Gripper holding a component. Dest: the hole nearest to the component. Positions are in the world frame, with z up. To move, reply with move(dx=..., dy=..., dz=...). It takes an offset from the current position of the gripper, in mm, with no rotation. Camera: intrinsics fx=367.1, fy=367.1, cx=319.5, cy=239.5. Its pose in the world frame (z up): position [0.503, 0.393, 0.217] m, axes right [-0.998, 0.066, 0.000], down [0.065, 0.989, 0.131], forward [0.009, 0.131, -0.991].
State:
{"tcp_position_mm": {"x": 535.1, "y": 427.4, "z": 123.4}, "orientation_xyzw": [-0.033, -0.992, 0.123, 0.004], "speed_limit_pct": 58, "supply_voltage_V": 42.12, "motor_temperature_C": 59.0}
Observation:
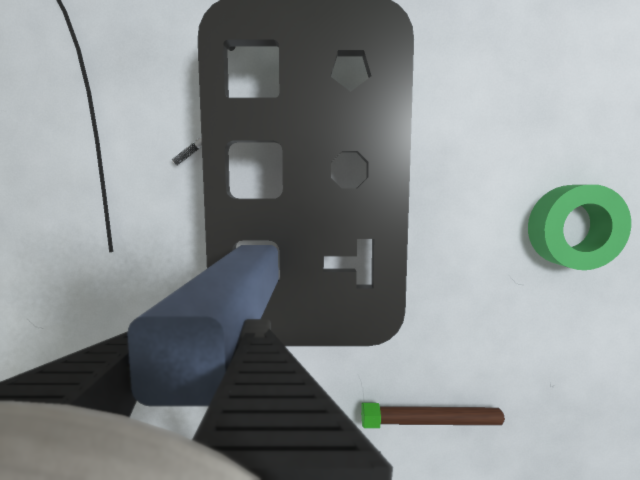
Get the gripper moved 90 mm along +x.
move(dx=90.0, dy=0.0, dz=0.0)

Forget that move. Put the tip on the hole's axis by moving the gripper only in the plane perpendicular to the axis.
move(dx=0.9, dy=-0.4, dz=0.0)
